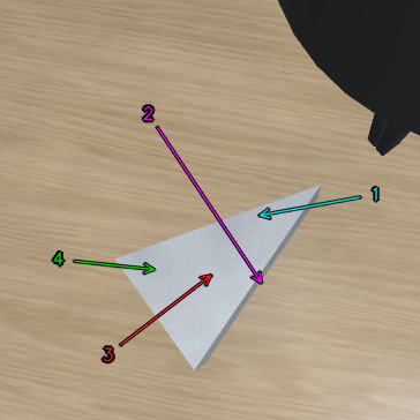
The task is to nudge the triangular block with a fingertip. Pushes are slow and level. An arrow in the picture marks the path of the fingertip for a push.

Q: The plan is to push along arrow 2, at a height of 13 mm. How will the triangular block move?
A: It slides, and turns clockwise by about 45° (seen from above).
